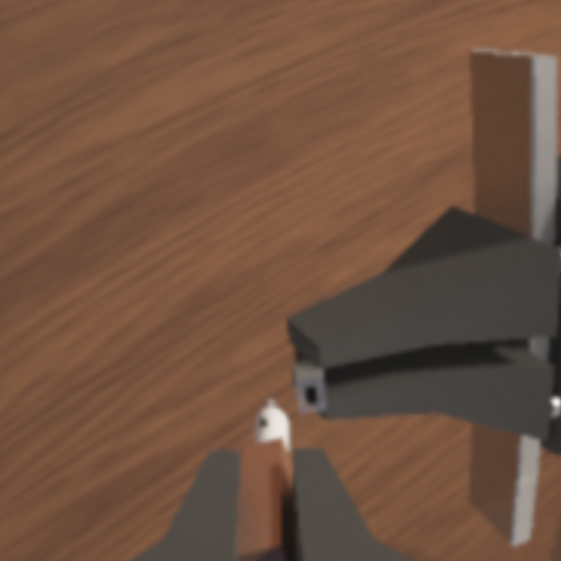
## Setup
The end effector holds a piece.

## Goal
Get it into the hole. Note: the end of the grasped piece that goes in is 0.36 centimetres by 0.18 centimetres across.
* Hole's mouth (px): (311, 395)
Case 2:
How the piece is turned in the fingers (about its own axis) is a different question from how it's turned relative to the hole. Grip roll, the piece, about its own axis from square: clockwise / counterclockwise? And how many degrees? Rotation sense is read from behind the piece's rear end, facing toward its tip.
Can't tell exactly from this view: probably between 6° counterclockwise and 48° counterclockwise. I'd look again from closer, or from another side.
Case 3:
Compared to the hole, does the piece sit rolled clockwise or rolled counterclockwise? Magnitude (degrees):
Unclear from this view: probably between 18° clockwise and 24° counterclockwise. A closer look or another angle would help.
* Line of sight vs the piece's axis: 25°
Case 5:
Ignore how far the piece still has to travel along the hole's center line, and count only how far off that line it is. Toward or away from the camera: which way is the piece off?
Away from the camera
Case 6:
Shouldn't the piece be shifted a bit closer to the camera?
Yes
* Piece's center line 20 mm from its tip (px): (270, 459)
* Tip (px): (272, 407)
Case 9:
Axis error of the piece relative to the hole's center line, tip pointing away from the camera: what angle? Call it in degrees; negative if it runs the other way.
+5
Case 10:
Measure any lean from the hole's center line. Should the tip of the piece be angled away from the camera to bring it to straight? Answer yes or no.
no
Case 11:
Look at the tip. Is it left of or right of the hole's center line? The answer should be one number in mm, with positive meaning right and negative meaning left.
-7.1
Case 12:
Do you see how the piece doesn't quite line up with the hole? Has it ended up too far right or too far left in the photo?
It's ended up too far left.
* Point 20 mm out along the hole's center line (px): (316, 455)
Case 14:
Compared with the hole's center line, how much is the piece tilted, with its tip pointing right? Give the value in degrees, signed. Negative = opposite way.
+1
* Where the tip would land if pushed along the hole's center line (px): (272, 407)
